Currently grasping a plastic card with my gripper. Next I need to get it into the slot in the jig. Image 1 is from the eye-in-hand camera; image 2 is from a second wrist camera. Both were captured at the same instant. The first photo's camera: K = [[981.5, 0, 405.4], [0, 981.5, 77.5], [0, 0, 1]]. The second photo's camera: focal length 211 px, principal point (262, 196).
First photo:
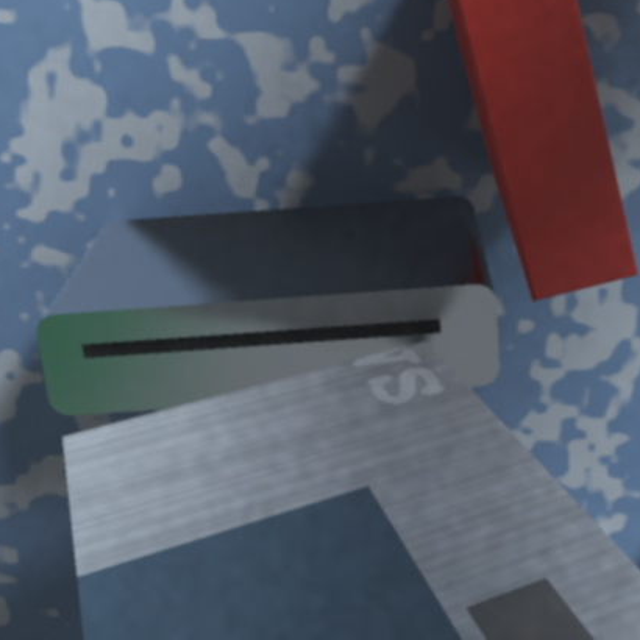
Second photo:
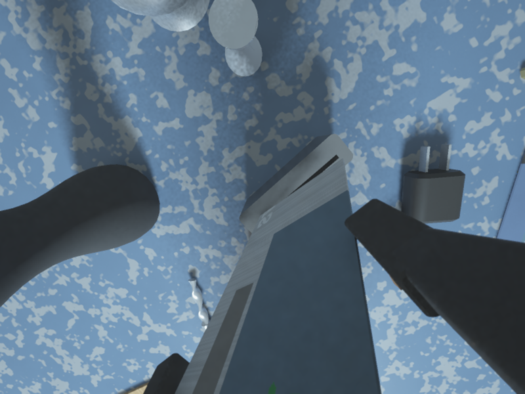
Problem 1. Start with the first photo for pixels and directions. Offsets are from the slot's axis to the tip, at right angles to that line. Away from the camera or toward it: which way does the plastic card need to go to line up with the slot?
toward
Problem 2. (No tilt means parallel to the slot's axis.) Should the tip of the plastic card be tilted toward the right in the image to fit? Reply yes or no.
yes
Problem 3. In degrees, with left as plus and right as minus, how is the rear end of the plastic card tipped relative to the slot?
-19°
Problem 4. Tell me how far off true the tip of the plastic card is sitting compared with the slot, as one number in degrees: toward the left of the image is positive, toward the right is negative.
19°
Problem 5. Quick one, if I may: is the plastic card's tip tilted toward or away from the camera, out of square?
Away
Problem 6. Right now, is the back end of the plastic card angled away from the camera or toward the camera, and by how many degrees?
Toward the camera, 9 degrees
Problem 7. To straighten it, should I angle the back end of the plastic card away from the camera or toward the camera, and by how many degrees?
Away from the camera, 9 degrees
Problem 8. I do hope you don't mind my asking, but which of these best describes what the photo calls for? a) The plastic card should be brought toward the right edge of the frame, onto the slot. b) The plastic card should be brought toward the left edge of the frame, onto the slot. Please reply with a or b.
b
